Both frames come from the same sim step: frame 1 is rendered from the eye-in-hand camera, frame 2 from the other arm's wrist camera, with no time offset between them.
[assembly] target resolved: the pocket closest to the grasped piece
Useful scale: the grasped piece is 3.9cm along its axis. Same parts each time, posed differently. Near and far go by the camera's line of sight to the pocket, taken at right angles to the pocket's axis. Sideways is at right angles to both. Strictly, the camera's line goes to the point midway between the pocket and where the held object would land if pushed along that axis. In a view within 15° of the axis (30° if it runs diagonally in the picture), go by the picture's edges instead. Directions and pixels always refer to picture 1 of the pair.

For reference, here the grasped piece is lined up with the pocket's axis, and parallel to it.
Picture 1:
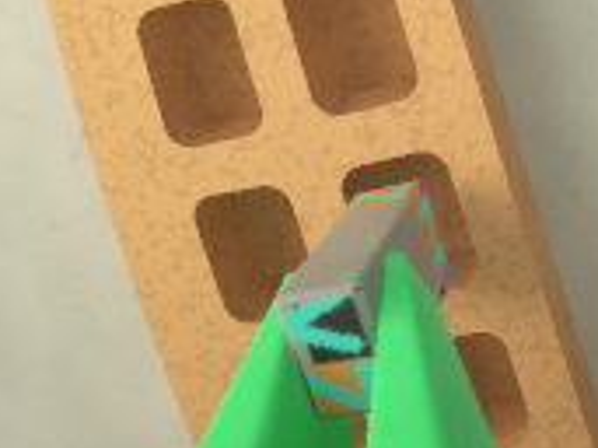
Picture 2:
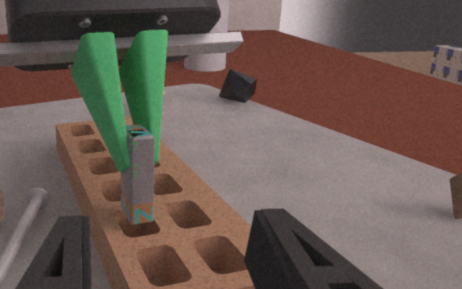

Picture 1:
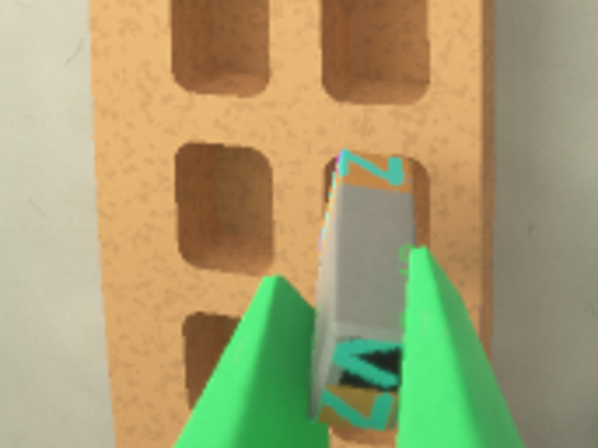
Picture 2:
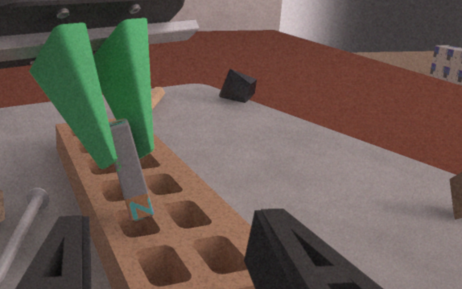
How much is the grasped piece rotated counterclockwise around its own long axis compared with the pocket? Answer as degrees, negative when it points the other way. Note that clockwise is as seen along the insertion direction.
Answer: -13
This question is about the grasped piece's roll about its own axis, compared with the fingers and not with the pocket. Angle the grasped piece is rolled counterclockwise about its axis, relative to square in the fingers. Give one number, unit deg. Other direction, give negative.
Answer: -31
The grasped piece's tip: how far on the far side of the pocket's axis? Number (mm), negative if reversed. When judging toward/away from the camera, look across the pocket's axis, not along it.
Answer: -6.3
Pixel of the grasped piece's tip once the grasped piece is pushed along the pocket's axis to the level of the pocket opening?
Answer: [378, 179]

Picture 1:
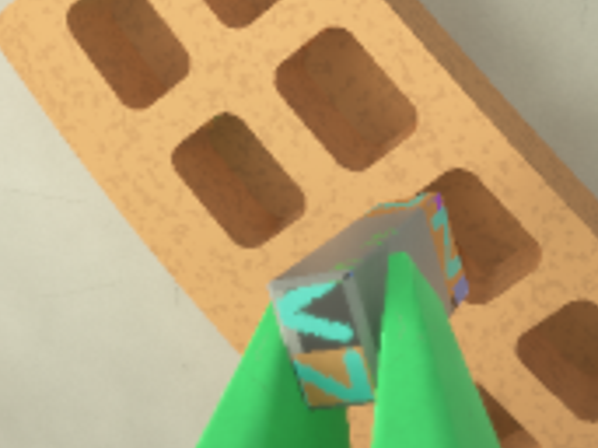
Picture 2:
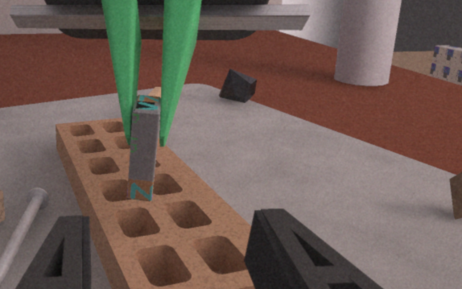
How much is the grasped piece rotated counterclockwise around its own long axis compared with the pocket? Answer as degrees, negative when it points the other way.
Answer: -24
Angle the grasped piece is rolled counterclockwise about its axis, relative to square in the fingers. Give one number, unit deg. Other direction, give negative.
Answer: 0
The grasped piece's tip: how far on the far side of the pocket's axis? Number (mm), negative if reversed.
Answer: -3.7
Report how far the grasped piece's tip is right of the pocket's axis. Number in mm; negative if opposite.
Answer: -5.6
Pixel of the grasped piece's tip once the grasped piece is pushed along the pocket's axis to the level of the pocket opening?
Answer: [443, 206]
